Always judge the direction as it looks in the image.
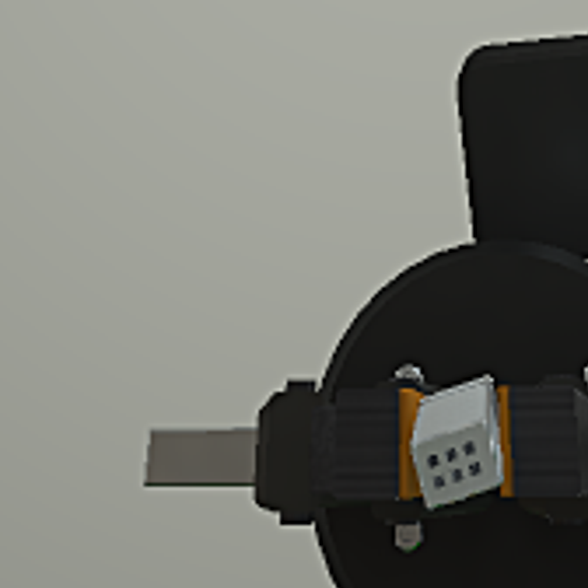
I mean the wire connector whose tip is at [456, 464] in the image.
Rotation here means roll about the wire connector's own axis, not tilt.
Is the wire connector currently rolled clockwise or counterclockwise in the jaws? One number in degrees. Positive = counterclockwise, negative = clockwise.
16
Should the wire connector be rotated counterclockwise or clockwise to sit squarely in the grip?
Clockwise
